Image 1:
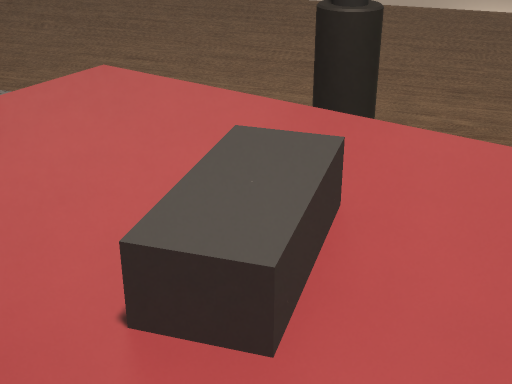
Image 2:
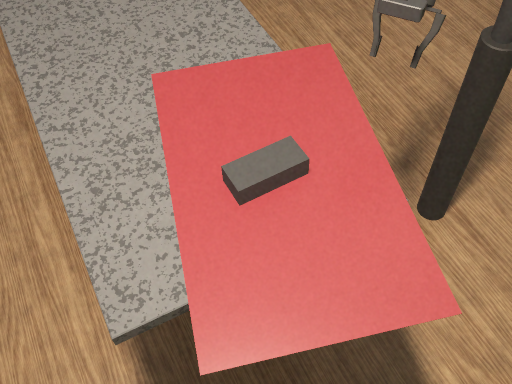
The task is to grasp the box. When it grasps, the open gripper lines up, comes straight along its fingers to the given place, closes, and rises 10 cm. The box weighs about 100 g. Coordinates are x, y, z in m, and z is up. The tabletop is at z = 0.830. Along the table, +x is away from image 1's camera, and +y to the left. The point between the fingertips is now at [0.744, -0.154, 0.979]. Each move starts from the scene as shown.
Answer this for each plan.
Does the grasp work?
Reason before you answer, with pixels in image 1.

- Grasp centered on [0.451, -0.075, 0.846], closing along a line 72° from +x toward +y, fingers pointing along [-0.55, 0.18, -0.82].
Open fingertips: [166, 259] and [299, 282]
Their height above the table: 0.016 m
Way in: a finger hits the box at [178, 181].
Answer: No.

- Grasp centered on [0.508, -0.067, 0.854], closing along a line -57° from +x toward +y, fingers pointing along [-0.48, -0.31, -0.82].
Open fingertips: [164, 213] and [269, 184]
Their height above the table: 0.024 m
Way in: a finger hits the box at [261, 138].
Answer: No.
